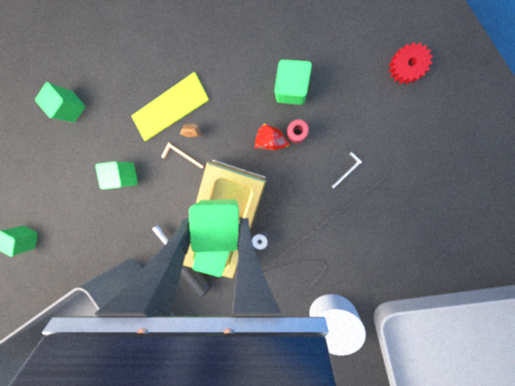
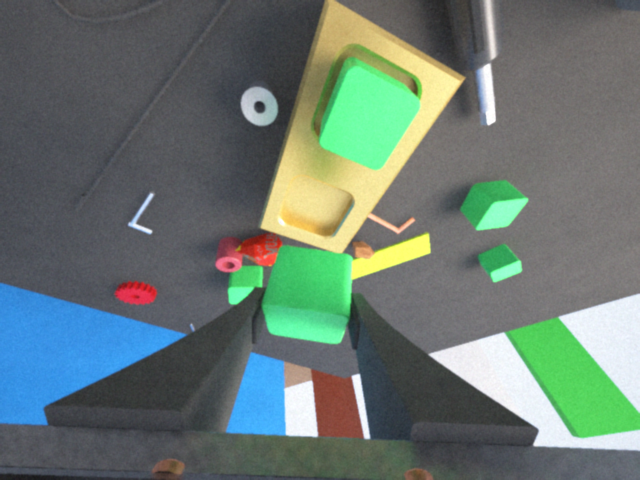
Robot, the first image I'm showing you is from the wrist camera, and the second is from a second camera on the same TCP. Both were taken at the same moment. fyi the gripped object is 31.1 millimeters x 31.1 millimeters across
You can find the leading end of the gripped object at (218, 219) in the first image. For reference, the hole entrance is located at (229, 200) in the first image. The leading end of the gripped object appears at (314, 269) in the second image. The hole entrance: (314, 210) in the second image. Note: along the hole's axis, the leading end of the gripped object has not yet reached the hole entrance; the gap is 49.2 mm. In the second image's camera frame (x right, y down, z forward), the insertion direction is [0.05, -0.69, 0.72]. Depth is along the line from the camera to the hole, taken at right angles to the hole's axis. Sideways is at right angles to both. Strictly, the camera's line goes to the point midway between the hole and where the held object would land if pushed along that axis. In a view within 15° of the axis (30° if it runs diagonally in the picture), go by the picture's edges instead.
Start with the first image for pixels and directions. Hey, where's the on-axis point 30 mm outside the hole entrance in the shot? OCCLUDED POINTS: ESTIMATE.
(225, 208)

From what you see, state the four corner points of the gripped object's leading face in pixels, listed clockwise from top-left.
(198, 200), (237, 199), (238, 237), (199, 238)

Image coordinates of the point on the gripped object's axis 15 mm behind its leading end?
(216, 224)

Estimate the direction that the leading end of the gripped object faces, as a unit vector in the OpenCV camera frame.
[-0.10, -0.10, 0.99]

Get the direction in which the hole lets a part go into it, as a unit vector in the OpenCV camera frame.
[-0.03, -0.20, 0.98]

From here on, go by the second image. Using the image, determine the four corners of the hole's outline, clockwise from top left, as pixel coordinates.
(295, 173), (357, 197), (330, 240), (277, 222)

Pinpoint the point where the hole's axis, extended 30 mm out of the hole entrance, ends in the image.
(310, 244)

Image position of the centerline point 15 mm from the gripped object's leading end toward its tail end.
(309, 299)

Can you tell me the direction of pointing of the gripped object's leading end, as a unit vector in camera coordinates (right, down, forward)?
[0.13, -0.75, 0.65]

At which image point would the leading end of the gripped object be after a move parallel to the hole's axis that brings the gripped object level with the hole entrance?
(320, 206)

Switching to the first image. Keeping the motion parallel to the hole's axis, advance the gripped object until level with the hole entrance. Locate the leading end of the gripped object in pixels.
(227, 203)

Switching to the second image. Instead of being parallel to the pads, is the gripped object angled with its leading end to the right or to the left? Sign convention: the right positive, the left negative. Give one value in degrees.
6

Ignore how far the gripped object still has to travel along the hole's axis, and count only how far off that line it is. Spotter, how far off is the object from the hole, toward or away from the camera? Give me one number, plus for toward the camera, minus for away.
+3 mm

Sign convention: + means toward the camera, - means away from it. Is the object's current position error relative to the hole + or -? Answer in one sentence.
The error is +.

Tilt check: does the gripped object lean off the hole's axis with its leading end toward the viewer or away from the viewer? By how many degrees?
toward, 6 degrees

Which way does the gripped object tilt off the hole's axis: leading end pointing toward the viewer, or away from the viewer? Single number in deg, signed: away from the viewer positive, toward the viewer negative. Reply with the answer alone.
-6

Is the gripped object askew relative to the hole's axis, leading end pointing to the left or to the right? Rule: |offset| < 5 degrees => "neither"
neither

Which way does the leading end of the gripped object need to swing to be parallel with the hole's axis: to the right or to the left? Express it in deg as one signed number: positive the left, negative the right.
4

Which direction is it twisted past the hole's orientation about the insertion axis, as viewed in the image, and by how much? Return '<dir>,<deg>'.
counterclockwise,18

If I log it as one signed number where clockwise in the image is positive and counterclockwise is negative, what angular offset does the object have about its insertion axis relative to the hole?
-18°

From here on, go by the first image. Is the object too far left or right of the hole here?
left

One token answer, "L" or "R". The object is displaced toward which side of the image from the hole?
L
